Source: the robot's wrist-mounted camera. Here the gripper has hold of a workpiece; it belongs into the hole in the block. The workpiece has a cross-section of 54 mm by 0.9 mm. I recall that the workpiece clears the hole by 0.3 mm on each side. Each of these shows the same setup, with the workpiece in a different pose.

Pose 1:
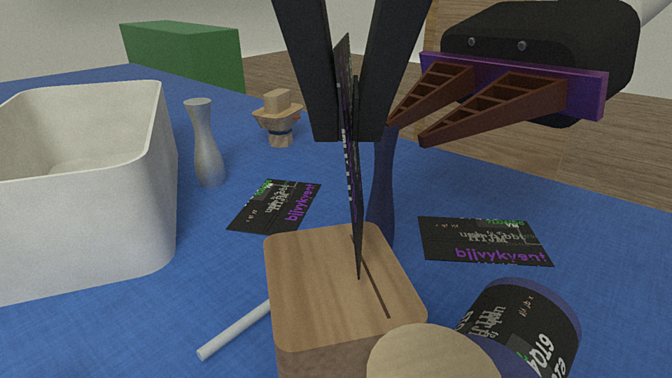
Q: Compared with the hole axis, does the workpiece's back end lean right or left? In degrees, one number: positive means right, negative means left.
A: -6
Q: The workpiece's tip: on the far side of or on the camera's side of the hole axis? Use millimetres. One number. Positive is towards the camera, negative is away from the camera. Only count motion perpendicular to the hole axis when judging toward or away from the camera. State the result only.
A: -12
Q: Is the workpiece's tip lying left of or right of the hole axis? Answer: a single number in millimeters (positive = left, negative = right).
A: 3

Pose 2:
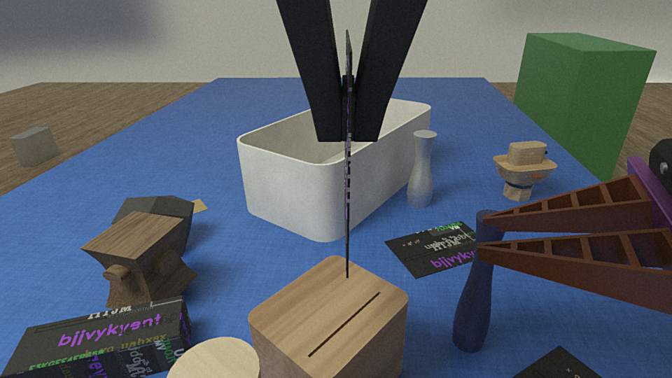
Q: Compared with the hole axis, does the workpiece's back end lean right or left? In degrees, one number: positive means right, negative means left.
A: 1
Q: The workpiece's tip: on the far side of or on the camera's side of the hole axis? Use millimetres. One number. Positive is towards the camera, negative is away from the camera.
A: -7
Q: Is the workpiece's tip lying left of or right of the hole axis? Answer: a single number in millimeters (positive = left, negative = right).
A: 0

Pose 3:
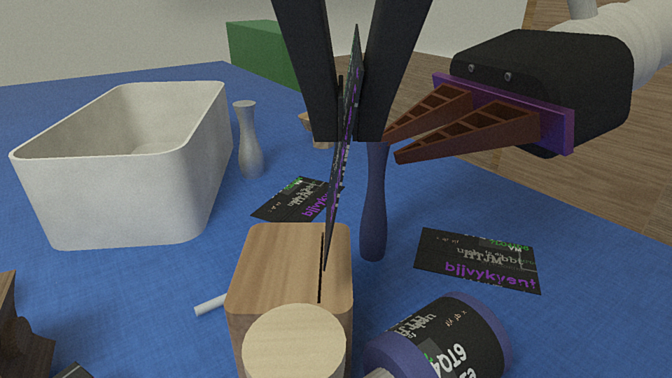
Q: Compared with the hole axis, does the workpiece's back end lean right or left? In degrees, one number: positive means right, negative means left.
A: 8
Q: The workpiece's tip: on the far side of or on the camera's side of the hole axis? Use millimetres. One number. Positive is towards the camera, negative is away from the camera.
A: 3
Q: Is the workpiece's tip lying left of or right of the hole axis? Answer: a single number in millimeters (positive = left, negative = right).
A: -3
